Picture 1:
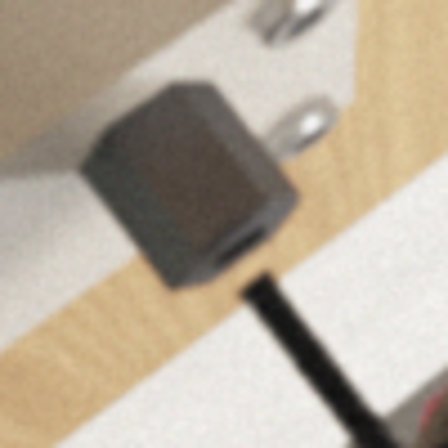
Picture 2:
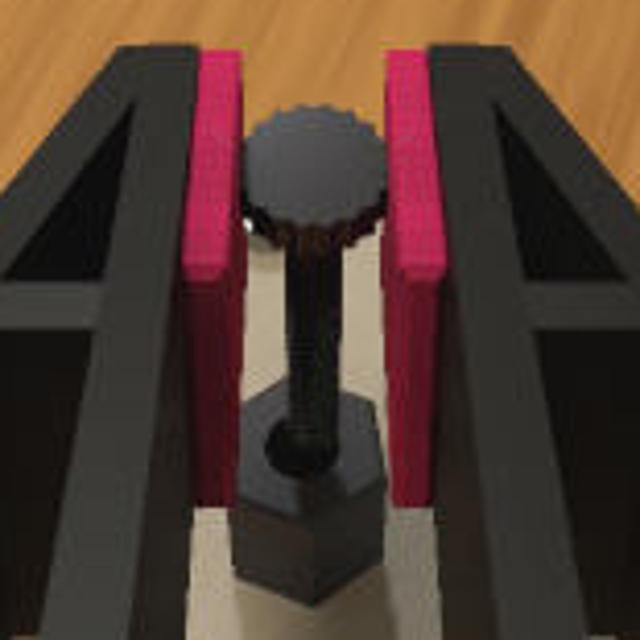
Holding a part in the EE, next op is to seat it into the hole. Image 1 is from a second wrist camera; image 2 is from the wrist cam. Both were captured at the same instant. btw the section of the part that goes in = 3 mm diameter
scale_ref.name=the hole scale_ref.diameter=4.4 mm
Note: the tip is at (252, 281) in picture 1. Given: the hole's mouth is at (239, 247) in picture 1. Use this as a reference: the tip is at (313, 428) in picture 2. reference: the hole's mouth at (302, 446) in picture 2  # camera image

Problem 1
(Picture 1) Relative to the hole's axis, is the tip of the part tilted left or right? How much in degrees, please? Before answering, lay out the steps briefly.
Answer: Tip at (252, 281)
10 mm back along its center line: (347, 405)
If it were straight, that would be at (348, 405)
The difference has a component of 0.3 px left
At about 16.31 px/mm, that's 0.3 / 16.31 = 0.0 mm
Its rear end leans asin(0.0 / 10) = 0° that way
Final answer: 0°

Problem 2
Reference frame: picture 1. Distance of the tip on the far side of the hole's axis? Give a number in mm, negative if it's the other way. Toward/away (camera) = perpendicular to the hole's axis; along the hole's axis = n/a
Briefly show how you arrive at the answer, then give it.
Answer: Picture 1: tip at (252, 281), hole at (239, 247)
Picture 2: tip at (313, 428), hole at (302, 446)
Let g be the gap along the axis, d the offset away from picture 1's camera, and s the offset to the right in picture 1
s ≈ -0.6 mm
In picture 1 it looks 2.2 mm out along the axis: 0.98 g + 0.22 d = 2.2
In picture 2 it looks 1.0 mm out along the axis: 0.49 g + 0.84 d + 0.26 s = 1.0
Solving: g = 2.2 mm, d = 0.1 mm
Final answer: 0.1
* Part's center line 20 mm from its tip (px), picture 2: (313, 220)
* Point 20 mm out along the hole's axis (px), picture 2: (300, 243)
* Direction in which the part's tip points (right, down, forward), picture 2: [0.00, 0.65, 0.76]
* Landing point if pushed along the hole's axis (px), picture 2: (313, 448)
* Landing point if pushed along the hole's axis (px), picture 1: (231, 254)
